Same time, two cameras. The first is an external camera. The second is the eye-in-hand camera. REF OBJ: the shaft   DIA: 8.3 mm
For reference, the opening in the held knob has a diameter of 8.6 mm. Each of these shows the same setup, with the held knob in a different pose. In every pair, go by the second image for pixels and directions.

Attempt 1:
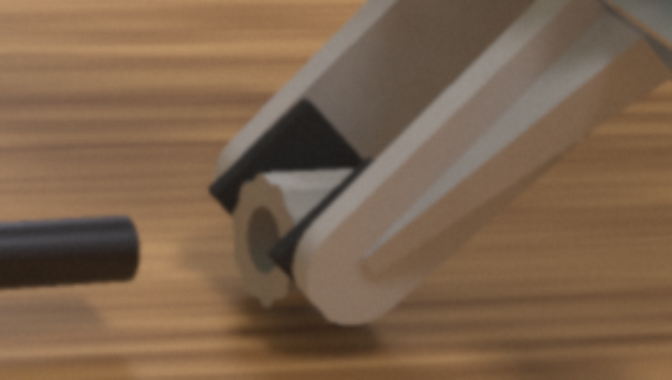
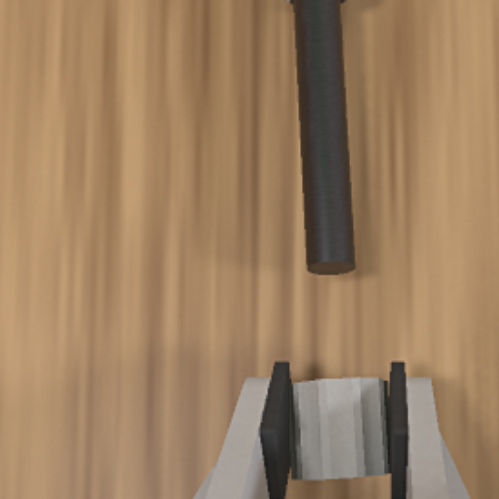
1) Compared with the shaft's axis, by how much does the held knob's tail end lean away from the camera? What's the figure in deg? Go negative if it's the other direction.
0
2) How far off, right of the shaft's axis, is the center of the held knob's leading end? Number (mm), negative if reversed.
0.0
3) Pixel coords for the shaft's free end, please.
x=331, y=268

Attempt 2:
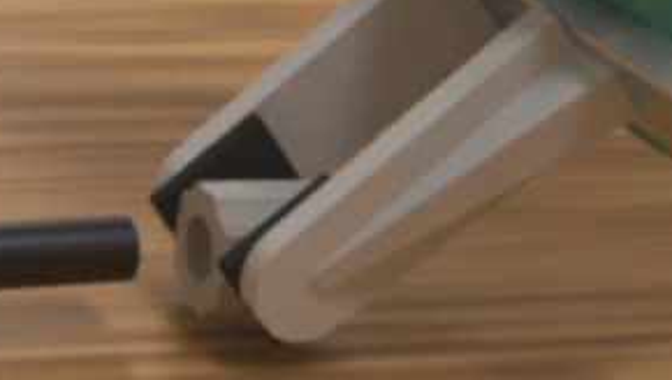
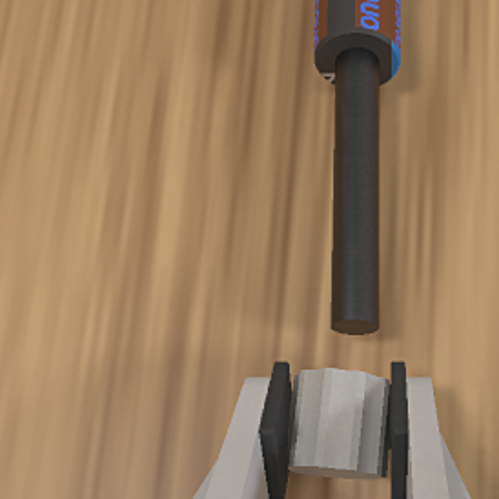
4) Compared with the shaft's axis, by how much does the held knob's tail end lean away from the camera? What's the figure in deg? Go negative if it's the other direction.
0
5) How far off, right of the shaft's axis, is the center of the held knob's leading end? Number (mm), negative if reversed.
-1.6
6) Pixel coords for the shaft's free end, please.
x=355, y=327

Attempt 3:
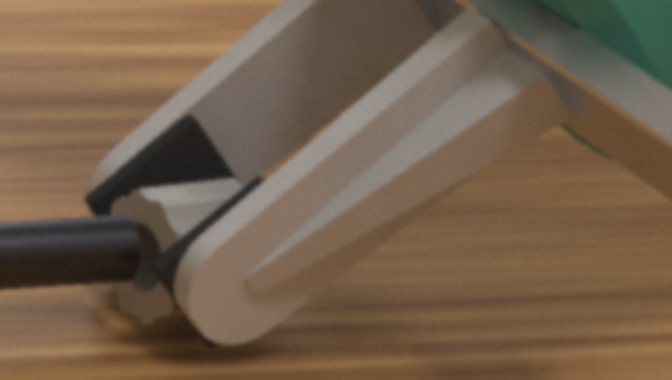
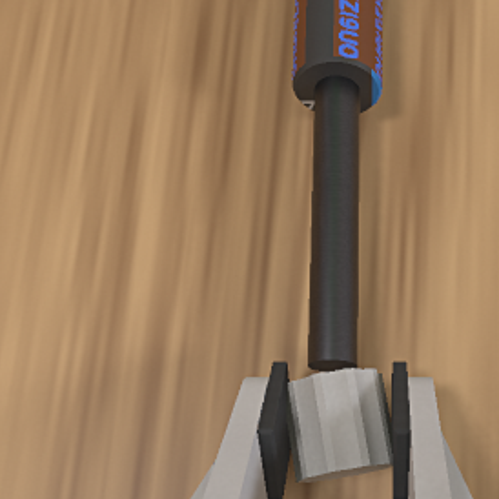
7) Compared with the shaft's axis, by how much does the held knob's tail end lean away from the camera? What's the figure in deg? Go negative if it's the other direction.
+1
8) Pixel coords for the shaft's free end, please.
x=332, y=366

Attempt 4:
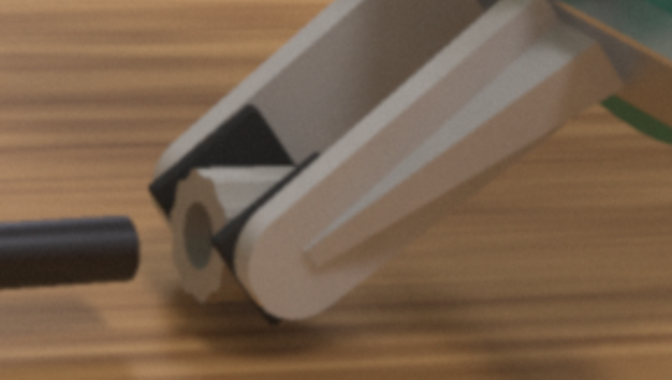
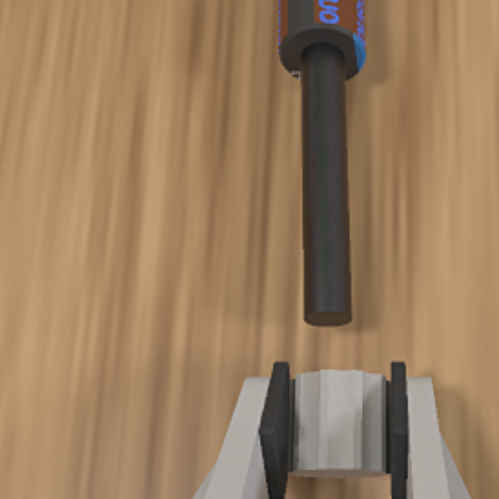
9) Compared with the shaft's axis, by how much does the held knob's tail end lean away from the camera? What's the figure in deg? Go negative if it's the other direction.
+1
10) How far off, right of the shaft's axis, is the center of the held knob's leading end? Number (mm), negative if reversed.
+1.9
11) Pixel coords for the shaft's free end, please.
x=328, y=319

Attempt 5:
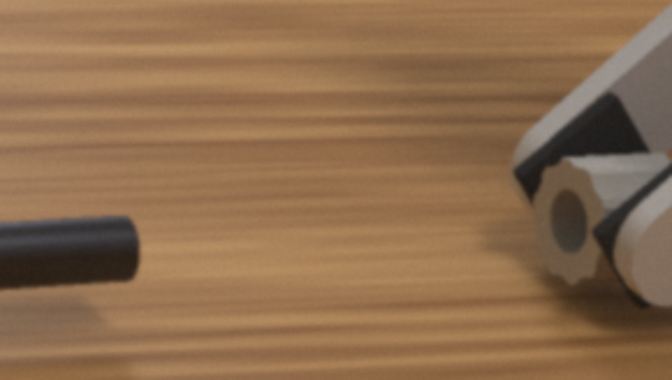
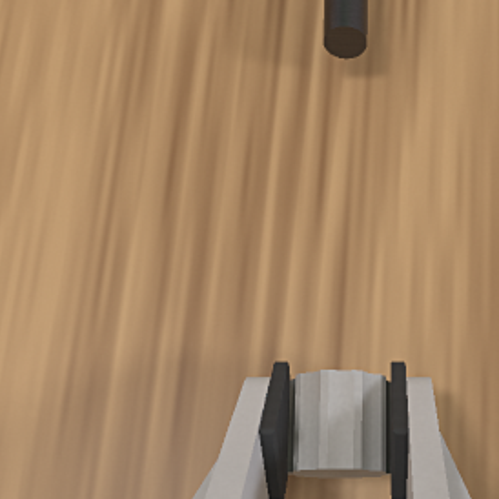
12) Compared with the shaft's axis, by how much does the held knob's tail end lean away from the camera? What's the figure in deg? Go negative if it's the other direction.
0
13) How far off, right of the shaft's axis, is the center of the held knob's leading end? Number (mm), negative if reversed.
0.0
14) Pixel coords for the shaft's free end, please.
x=345, y=43
